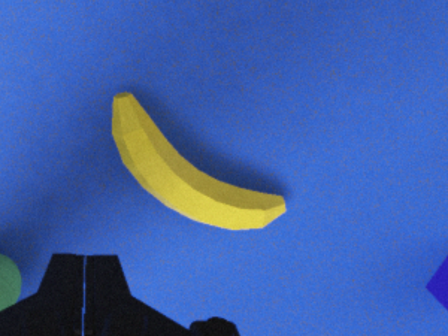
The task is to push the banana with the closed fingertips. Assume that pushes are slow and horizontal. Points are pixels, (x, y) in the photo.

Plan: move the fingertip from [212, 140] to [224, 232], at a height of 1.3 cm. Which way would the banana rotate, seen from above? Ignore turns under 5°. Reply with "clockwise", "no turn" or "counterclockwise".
clockwise

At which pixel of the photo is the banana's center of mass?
[187, 180]

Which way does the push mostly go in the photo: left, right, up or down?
down
